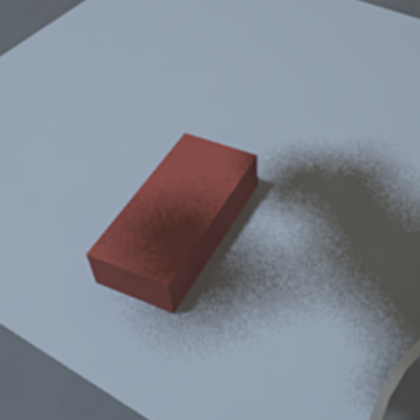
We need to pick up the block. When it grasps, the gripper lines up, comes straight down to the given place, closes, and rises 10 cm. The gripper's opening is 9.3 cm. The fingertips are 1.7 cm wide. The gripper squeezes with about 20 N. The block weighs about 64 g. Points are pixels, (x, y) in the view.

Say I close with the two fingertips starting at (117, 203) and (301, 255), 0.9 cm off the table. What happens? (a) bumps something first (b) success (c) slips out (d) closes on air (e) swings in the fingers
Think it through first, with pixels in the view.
Way in: clear.
The fingers overlap it by 1.2 cm from their tips.
Width at the pads: 4.0 cm
Once gripped, the pads press on it head-on.
Weight: about 64 g
Center of mass: (179, 216), 0.1 cm horizontally from the middle of where it's gripped
The pads can hold that.
Answer: b
